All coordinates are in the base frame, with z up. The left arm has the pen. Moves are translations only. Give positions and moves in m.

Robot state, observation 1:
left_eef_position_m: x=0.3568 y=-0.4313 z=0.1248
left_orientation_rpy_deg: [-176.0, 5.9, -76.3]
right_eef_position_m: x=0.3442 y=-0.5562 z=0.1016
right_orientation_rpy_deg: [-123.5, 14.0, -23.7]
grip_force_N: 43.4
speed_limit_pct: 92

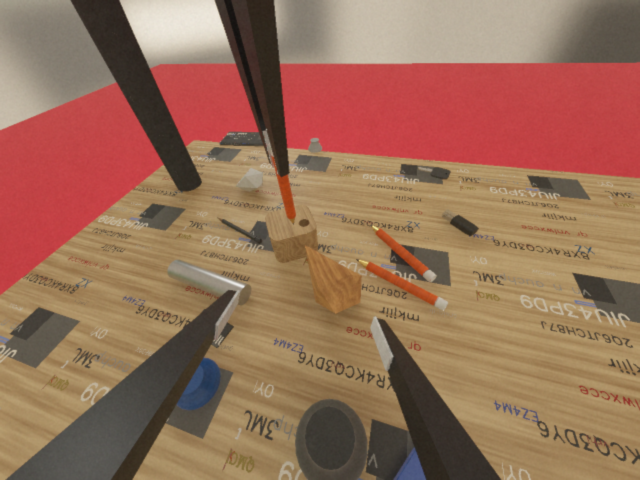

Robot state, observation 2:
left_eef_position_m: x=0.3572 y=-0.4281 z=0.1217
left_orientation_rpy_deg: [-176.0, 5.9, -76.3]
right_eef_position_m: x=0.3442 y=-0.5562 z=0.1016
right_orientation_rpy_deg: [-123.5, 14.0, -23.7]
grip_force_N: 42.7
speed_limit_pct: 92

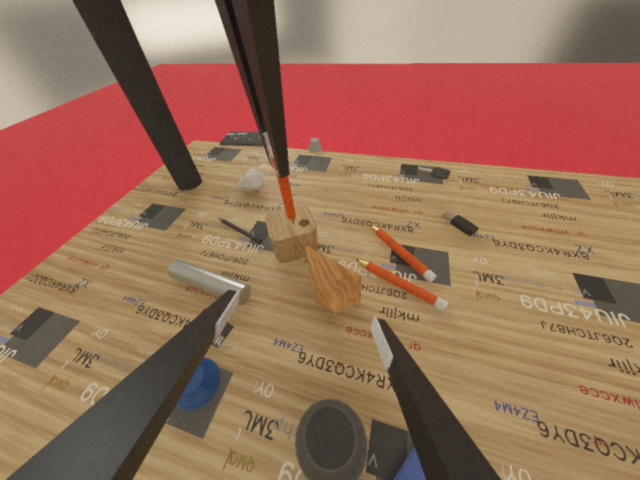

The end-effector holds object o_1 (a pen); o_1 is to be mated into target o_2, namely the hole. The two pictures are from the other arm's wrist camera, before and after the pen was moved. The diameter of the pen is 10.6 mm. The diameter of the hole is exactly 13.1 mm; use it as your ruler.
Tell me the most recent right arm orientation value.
[-123.5, 14.0, -23.7]
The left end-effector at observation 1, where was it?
x=0.3568 y=-0.4313 z=0.1248
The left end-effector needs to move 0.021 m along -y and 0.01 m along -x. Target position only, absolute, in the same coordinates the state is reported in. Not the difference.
x=0.3472 y=-0.4491 z=0.1217
